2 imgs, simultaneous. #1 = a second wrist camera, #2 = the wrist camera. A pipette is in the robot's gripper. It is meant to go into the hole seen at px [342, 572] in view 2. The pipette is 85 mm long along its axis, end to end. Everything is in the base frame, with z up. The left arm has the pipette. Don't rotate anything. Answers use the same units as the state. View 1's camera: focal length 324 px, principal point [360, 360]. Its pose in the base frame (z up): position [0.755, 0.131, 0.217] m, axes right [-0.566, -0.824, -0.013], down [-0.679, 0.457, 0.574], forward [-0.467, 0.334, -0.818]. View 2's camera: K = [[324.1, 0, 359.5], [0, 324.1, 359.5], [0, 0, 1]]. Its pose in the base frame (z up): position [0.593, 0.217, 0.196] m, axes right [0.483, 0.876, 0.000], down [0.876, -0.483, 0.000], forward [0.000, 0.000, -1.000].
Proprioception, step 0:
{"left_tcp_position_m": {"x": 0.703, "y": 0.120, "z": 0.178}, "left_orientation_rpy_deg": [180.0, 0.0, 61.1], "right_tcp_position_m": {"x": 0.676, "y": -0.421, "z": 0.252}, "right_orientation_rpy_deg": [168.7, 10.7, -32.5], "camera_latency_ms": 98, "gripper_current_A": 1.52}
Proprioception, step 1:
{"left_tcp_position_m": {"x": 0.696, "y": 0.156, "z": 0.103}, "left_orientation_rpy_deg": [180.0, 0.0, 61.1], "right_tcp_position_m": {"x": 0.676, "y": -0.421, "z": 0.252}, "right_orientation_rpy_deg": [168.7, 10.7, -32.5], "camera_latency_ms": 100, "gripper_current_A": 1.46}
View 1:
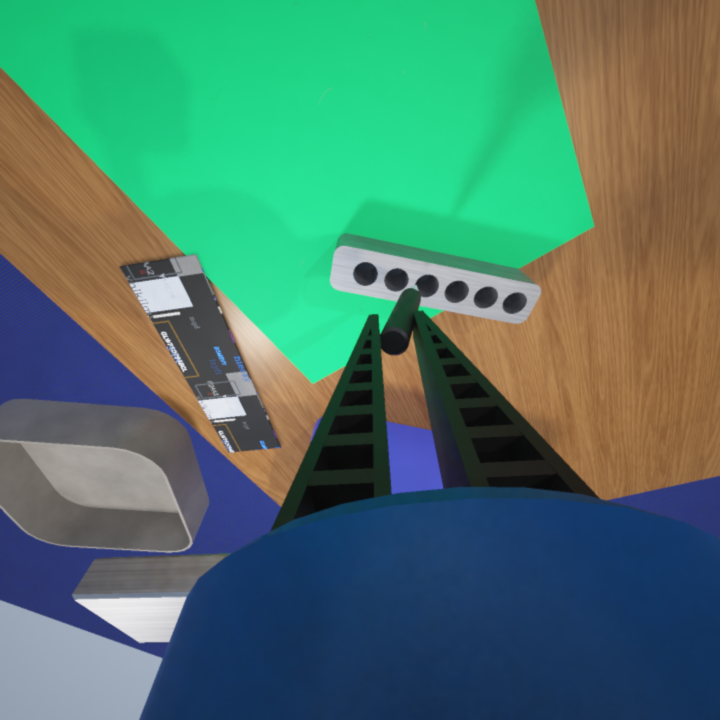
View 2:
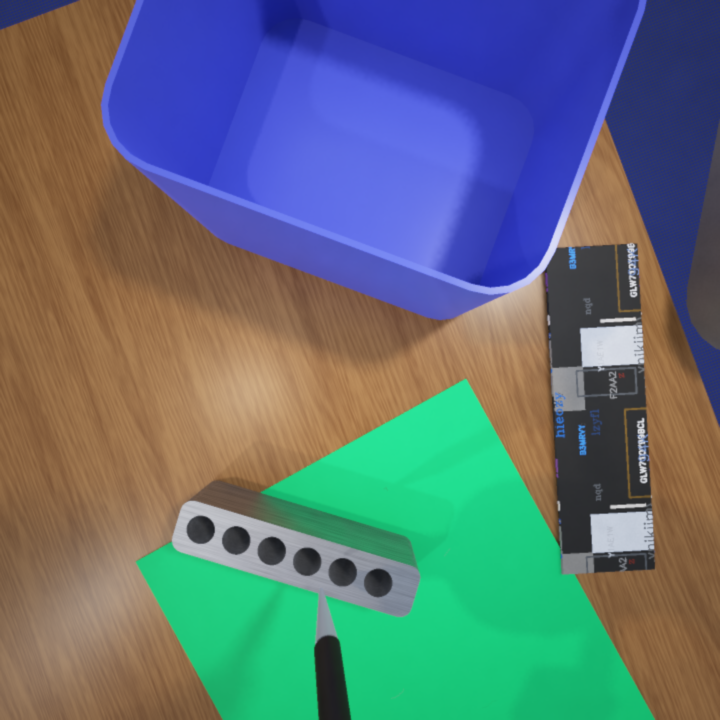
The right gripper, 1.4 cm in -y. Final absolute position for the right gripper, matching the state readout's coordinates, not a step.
{"x": 0.676, "y": -0.435, "z": 0.252}

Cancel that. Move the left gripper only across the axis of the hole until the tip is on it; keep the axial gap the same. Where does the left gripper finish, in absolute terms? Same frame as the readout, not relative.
{"x": 0.701, "y": 0.165, "z": 0.103}
